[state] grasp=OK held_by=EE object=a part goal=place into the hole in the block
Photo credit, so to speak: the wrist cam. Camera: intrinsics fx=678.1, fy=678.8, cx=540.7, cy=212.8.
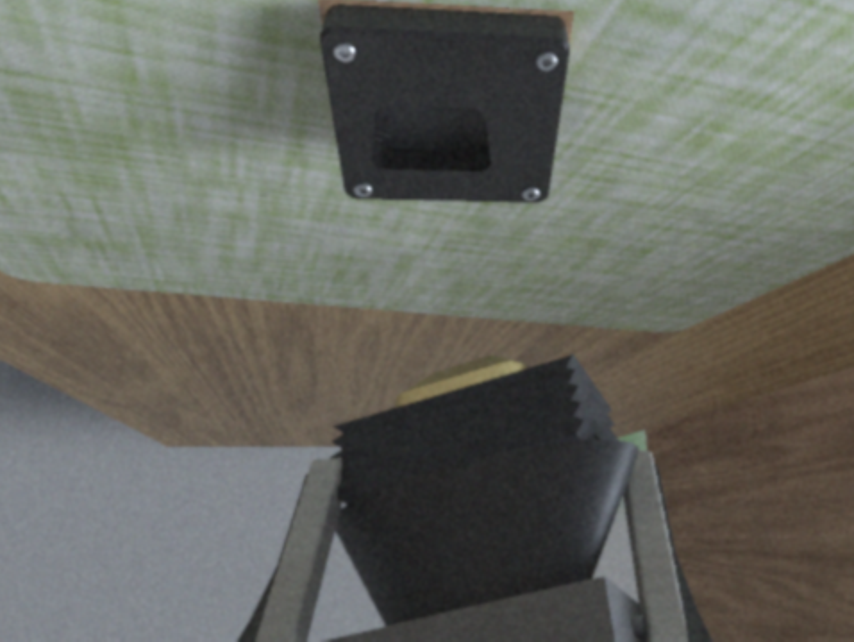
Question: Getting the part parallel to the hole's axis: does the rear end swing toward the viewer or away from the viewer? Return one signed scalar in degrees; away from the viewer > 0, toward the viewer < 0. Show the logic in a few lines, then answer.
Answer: If it were straight, the part would be seen about 60° from end-on
It's seen about 60° from end-on
Its rear end leans 60 - 60 = 0°
So: 0

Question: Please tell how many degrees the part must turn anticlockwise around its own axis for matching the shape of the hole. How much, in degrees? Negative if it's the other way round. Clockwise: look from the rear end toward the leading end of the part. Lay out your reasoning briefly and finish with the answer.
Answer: Across its leading end, its midline runs from (436, 388) to (513, 365)
Matched to the hole, that would run from (431, 379) to (516, 374)
So it's rolled about 26° anticlockwise
So: -26

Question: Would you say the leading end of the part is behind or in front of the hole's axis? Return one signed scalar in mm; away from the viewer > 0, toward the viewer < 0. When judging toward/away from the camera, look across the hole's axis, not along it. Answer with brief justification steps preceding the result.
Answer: Leading end at (474, 377), hole at (431, 139)
Gap along the axis ≈ 65.6 mm
Pushed straight in, it lands at (475, 153)
Its miss has a component of 11.3 px away from the viewer
Scale that way ≈ 2.91 px/mm
Offset = 11.3 / 2.91 = 3.9 mm
So: 3.9

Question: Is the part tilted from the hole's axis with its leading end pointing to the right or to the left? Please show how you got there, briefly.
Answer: Leading end at (474, 377)
30 mm back along its center line: (482, 537)
If it were straight, that would be at (473, 538)
The difference has a component of 8.5 px to the right
At about 6.02 px/mm, that's 8.5 / 6.02 = 1.4 mm
Its rear end leans asin(1.4 / 30) = 3° that way, so its leading end points to the left
So: Left

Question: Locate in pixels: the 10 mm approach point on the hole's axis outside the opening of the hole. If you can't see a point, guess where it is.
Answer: (429, 166)

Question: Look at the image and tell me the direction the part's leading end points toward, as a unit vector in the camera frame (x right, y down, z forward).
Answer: [-0.11, -0.73, 0.68]

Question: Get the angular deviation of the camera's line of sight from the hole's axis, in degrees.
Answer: 41°
